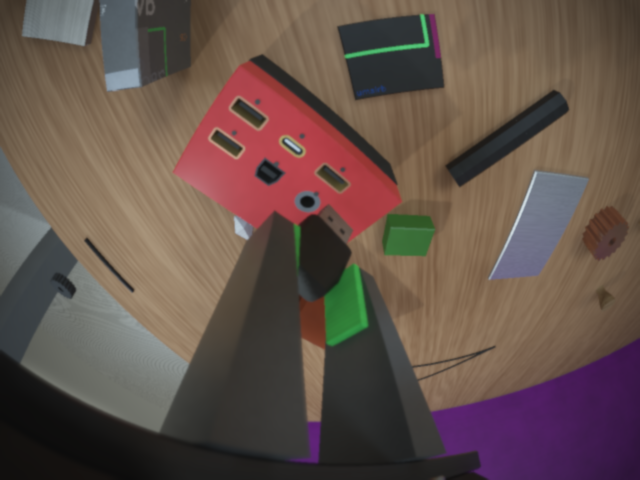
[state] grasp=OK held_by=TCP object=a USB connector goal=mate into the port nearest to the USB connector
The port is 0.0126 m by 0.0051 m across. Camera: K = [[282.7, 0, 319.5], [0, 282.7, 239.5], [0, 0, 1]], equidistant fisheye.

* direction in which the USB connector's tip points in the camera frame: [0.34, -0.53, 0.78]
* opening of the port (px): x=332, y=178
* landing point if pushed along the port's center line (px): x=336, y=187
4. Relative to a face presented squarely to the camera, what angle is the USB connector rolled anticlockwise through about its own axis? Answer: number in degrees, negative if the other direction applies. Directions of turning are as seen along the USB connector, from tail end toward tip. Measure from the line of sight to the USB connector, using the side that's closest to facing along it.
-17.9
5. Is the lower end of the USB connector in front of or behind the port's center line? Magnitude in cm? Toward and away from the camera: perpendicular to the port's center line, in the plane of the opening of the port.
behind, 0.39 cm
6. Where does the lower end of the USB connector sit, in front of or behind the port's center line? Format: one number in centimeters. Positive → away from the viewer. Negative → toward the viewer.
0.39
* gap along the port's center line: 2.05 cm
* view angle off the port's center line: 29.6°
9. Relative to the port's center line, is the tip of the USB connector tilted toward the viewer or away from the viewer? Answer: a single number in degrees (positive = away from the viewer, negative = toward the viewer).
8.5
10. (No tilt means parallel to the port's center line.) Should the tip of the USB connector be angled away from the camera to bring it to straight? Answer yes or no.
no
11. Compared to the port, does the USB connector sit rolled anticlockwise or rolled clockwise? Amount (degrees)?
0.0°
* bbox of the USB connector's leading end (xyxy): [319, 203, 354, 236]
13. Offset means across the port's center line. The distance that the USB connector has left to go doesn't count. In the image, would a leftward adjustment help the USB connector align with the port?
Yes
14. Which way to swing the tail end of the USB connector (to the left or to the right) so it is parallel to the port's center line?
right
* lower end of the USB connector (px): x=336, y=220
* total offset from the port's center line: 0.41 cm
